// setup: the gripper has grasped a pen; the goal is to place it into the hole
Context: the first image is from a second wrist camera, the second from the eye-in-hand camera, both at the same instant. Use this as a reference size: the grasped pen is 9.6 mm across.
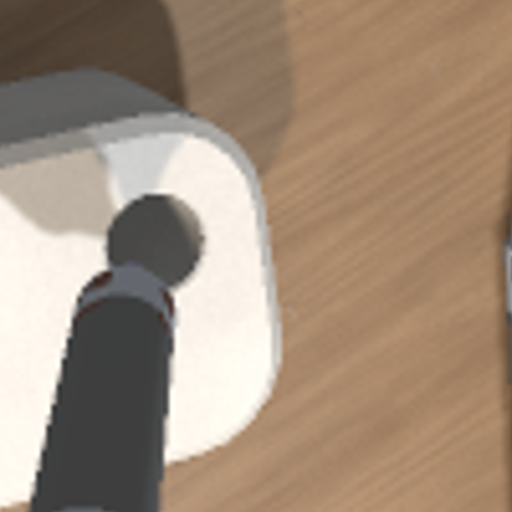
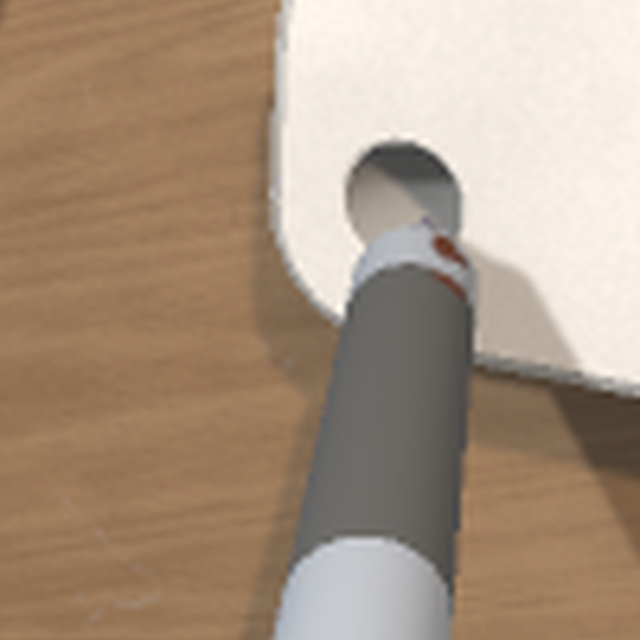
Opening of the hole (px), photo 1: (156, 244)
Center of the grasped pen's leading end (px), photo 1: (133, 264)
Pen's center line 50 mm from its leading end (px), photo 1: (103, 451)
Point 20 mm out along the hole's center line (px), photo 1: (220, 293)
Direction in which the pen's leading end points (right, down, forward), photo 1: [-0.01, -0.45, 0.89]
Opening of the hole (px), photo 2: (400, 205)
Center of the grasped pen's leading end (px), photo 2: (424, 223)
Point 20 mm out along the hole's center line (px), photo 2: (298, 269)
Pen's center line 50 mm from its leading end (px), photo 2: (388, 462)
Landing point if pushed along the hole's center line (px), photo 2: (444, 210)
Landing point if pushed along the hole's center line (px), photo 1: (121, 254)
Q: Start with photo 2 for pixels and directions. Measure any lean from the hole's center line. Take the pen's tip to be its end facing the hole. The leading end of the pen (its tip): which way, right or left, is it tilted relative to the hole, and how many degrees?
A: Left, 20°
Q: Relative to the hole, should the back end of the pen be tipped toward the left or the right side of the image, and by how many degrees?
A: Toward the left side, 20 degrees
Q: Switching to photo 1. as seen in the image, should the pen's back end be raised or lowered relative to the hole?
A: it should be raised.
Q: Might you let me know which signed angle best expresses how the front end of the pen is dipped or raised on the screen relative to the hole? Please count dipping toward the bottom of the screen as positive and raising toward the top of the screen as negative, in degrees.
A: -2°
